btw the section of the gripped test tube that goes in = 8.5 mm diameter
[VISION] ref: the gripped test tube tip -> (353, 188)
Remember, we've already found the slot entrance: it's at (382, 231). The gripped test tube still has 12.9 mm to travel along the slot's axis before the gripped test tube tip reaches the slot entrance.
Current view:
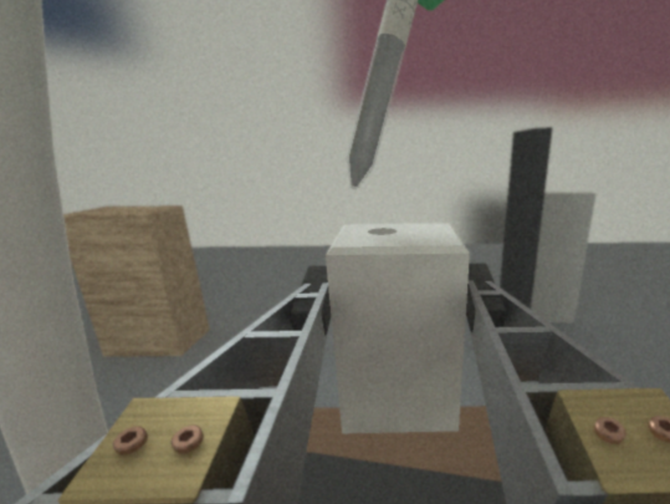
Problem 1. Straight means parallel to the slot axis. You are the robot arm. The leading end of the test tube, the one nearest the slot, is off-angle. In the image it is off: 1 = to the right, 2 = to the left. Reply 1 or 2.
2
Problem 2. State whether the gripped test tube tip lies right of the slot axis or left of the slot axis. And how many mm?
Left, 8 mm
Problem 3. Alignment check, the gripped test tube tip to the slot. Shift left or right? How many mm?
Right, 8 mm
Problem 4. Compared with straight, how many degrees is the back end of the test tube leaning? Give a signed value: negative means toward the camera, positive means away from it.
+19°
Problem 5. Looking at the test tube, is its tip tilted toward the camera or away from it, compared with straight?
toward
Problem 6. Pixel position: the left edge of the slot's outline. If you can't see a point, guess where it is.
(367, 231)
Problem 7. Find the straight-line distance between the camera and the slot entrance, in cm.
11.7 cm
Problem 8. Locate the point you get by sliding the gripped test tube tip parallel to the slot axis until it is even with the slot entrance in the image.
(356, 230)
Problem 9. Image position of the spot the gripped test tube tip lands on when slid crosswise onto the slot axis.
(380, 188)
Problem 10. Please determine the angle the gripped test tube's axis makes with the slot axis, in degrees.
25°
